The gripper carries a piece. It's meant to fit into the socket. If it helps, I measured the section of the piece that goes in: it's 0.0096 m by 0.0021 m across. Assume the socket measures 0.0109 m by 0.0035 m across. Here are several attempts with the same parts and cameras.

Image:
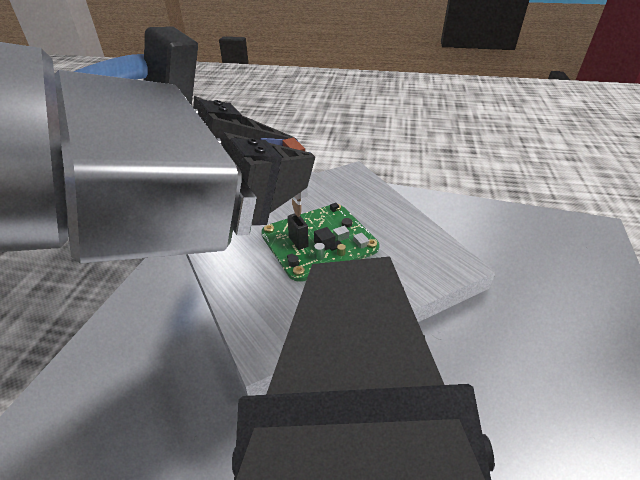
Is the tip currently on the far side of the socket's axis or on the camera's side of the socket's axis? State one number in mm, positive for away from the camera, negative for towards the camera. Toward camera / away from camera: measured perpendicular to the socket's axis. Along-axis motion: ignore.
0.0
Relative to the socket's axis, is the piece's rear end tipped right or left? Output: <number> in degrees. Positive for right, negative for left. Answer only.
0
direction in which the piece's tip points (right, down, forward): [0.01, 0.76, 0.66]

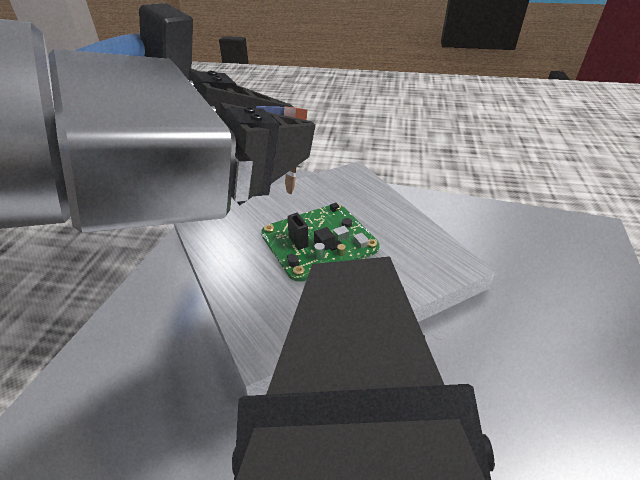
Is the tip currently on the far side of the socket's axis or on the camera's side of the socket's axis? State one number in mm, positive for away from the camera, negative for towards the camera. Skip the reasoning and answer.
-2.2
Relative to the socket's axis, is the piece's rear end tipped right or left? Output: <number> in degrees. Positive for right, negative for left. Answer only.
8
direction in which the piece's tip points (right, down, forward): [-0.10, 0.93, 0.35]

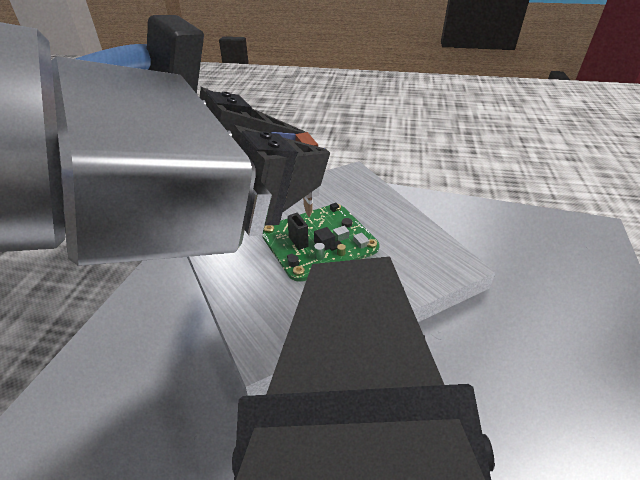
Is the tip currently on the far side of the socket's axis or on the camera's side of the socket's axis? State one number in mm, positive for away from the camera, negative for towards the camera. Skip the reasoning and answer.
-10.2
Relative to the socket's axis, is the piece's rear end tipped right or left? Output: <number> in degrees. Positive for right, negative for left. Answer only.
0
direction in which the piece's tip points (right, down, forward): [0.00, 0.76, 0.65]

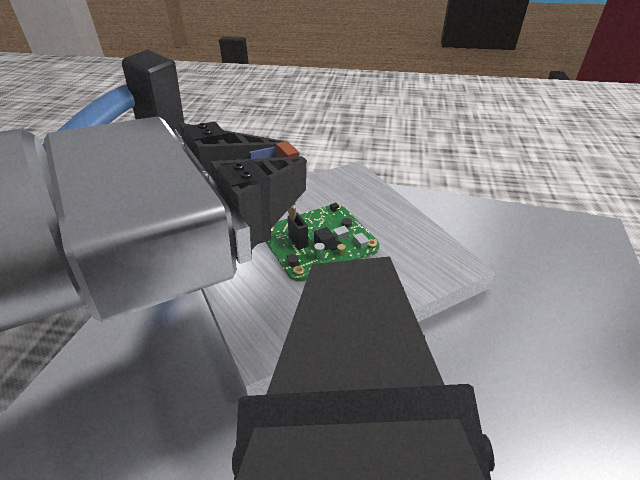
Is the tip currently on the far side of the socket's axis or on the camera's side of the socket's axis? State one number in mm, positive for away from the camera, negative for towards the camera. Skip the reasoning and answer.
-1.3
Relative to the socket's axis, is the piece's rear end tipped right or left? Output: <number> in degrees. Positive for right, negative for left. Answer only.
0
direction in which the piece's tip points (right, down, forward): [0.01, 0.76, 0.66]

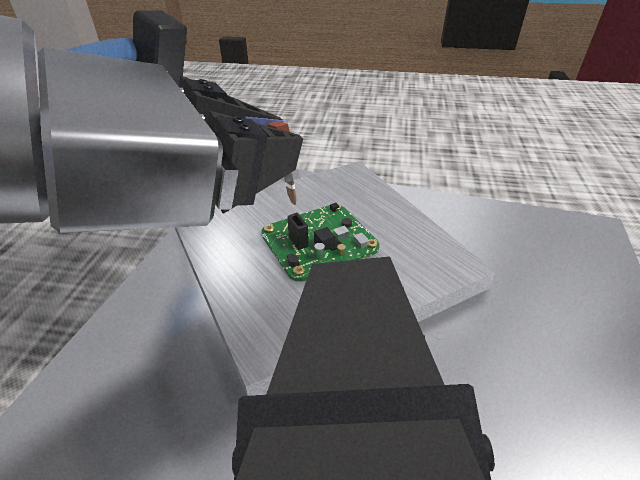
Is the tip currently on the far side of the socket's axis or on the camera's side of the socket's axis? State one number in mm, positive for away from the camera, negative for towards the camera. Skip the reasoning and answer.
-0.7
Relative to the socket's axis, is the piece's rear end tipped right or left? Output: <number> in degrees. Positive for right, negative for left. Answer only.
-8
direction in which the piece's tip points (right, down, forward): [0.16, 0.87, 0.46]

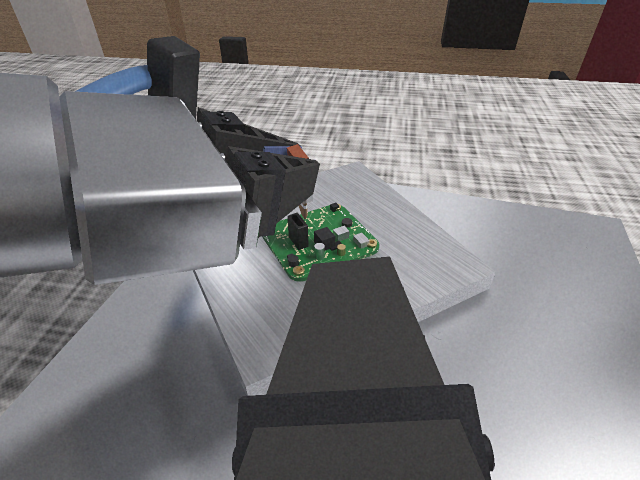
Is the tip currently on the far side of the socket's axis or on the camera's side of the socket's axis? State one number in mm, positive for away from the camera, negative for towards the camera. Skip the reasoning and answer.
2.5
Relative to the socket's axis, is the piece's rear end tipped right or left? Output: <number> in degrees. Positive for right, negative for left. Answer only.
-3
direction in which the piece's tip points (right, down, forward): [0.05, 0.68, 0.73]

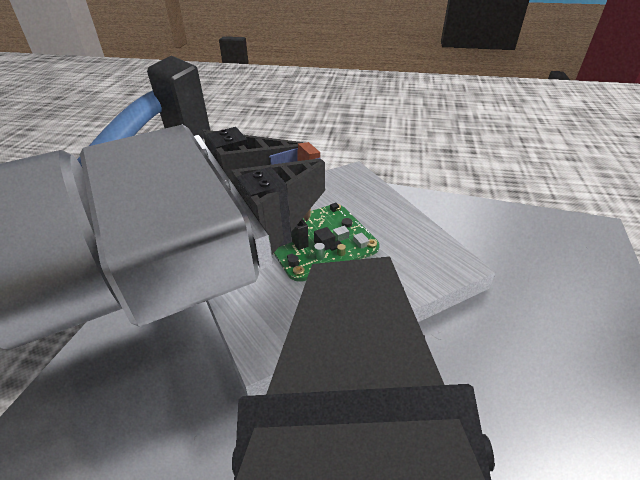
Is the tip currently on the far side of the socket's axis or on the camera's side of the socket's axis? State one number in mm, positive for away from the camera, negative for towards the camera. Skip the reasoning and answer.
0.3
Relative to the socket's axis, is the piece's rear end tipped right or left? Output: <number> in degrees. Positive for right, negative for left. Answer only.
4
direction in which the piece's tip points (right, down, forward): [-0.06, 0.80, 0.60]

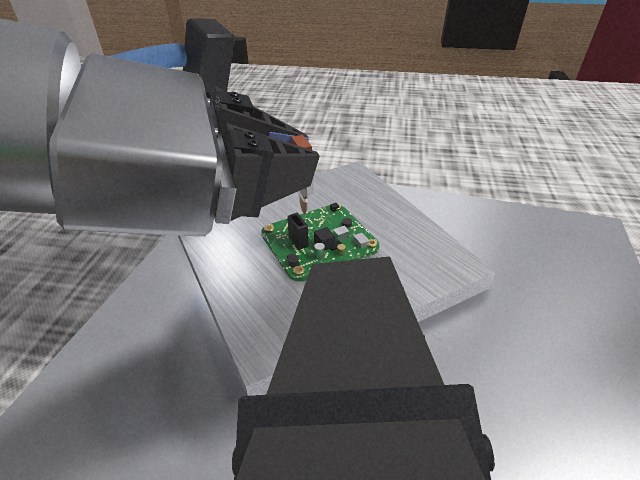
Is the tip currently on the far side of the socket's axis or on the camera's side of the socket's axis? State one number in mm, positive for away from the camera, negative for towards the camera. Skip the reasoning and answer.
1.7
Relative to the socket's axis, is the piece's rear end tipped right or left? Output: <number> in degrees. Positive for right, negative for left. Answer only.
0
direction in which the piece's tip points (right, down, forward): [0.00, 0.75, 0.66]
